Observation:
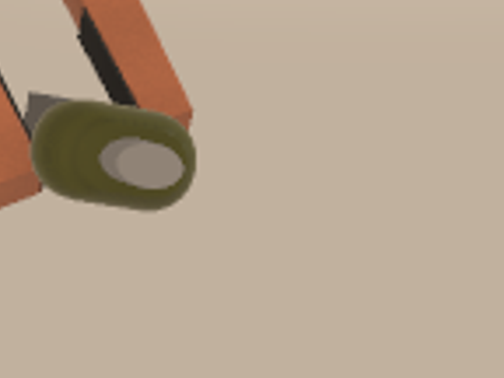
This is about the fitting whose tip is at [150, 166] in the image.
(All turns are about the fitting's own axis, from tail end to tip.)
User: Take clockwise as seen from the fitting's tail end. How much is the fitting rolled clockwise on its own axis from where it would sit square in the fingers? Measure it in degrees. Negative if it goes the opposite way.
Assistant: -29

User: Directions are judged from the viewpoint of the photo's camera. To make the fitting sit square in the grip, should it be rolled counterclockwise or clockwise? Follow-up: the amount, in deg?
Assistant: 29° counterclockwise

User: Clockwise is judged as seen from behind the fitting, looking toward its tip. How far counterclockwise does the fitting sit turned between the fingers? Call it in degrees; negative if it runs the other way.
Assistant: +29

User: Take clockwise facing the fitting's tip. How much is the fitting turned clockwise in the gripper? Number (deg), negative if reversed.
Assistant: +29
